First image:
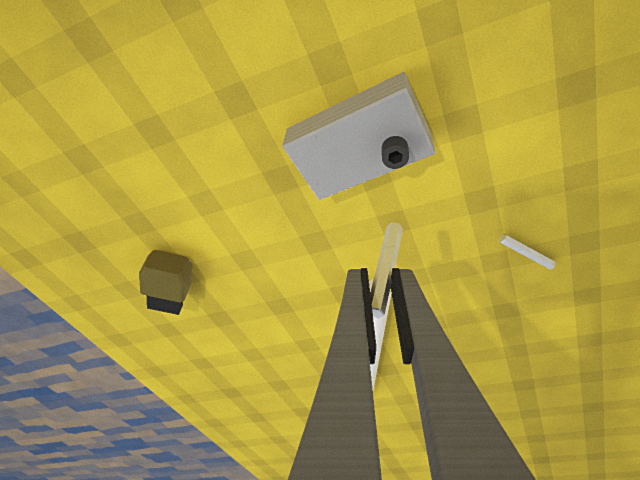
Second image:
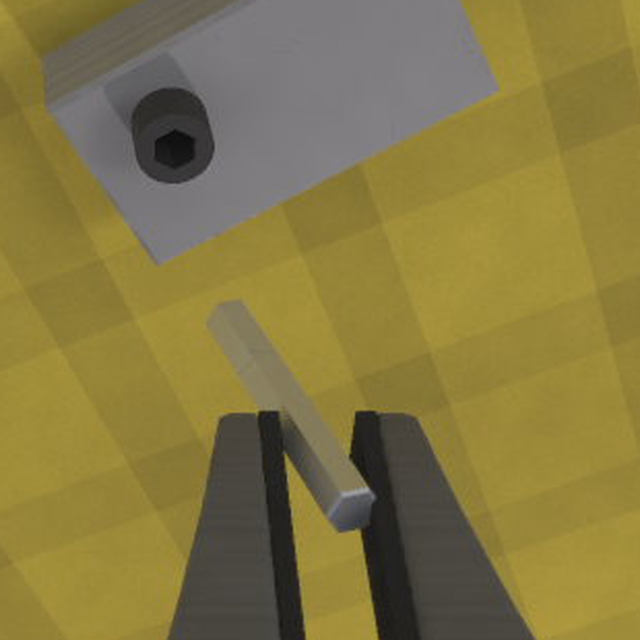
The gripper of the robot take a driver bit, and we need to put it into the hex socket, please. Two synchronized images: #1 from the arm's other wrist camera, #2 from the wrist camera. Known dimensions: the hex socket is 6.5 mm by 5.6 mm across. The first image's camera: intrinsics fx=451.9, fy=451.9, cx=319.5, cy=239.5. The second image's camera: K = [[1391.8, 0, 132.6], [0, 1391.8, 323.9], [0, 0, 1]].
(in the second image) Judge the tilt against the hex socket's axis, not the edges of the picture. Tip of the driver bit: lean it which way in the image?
Right
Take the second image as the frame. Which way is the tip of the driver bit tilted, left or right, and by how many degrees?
Left, 12 degrees
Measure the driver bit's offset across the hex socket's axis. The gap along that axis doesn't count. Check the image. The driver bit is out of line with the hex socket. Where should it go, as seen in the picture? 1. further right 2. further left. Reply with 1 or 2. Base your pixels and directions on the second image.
2
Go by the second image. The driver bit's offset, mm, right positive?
1.8 mm
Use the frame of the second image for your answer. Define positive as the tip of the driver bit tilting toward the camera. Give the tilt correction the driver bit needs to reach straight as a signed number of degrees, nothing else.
3
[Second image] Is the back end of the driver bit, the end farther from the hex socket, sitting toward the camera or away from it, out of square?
Toward the camera
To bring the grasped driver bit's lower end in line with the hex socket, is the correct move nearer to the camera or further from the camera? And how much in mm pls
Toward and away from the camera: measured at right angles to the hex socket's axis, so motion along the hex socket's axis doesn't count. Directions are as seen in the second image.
further, 1.6 mm
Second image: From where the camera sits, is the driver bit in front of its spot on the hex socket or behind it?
in front
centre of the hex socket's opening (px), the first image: (395, 157)
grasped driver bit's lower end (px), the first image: (395, 227)
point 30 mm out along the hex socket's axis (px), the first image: (398, 203)
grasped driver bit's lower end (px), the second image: (227, 317)
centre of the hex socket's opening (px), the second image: (175, 149)
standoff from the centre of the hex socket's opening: 41.0 mm
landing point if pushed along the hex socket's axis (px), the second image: (185, 136)
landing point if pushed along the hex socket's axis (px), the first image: (391, 161)
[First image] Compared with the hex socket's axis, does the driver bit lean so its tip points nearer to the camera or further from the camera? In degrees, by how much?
nearer, 4°
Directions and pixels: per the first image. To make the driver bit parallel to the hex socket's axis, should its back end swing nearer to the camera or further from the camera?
nearer
